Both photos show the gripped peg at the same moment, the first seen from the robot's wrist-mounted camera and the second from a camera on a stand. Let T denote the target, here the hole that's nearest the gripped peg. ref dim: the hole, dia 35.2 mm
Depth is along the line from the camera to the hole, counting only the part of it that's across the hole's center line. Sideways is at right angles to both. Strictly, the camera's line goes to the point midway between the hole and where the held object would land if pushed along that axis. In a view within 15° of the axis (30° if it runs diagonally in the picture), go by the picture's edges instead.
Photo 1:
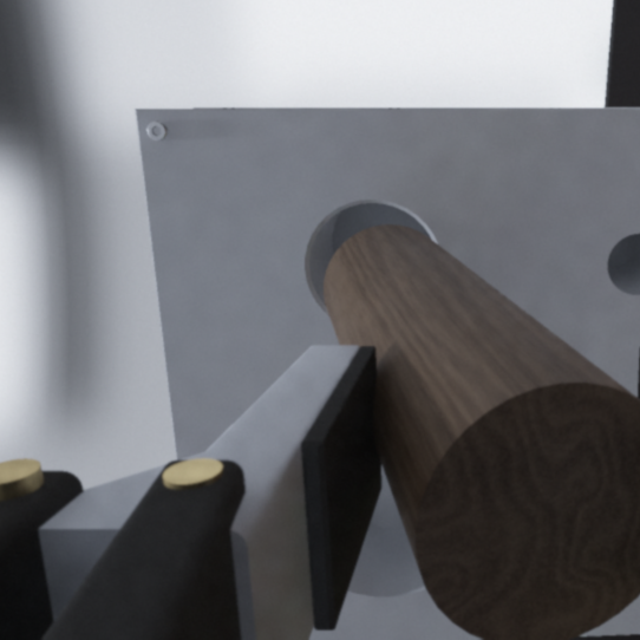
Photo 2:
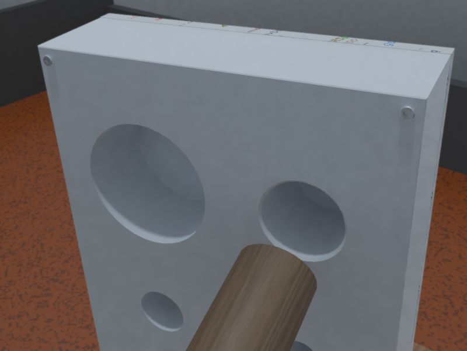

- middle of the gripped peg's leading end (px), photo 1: (389,288)
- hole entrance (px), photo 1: (374,267)
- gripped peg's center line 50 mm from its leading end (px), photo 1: (435,350)
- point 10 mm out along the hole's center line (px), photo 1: (369,275)
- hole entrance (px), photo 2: (301,222)
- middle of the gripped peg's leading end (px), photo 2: (277,272)
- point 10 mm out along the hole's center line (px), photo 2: (291,235)
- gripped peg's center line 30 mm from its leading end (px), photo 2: (243,340)
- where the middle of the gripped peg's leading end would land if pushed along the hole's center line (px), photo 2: (301,235)
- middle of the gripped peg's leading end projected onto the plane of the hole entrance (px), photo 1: (397,266)
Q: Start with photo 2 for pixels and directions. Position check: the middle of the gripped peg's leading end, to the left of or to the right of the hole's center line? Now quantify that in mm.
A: right, 3.0 mm
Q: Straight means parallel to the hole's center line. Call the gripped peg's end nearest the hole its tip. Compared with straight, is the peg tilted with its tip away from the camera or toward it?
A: It's tilted with its tip toward the camera.
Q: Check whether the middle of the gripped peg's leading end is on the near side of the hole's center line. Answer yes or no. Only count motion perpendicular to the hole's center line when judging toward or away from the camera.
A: no
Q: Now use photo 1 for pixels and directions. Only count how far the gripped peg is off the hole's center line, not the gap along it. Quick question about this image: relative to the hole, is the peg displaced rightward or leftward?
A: It's displaced rightward.
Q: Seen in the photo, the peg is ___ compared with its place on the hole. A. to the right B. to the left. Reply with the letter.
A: A
